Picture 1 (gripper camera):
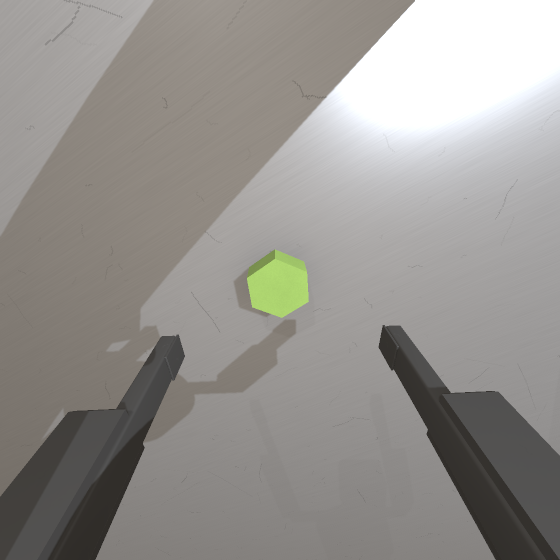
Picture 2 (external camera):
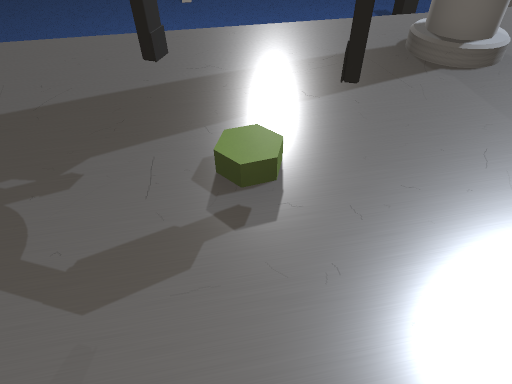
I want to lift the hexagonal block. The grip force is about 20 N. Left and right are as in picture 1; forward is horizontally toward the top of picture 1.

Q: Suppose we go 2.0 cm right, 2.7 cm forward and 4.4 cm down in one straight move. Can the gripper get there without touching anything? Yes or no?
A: Yes
